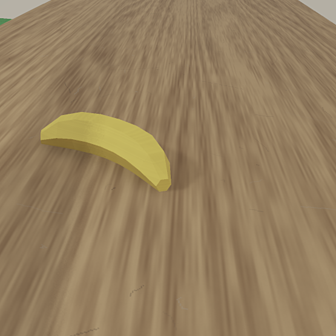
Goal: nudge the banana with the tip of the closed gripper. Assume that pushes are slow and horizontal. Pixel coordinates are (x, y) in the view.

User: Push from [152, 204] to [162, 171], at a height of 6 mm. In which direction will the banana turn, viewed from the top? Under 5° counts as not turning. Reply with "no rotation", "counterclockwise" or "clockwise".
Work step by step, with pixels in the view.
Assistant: In the view, it goes mostly up.
The center of mass is at [109, 142]. Projected to the push's height, it's at [109, 148].
The push's line passes right of the center of mass.
Pushing up, right of the center of mass, turns it counterclockwise.
Answer: counterclockwise
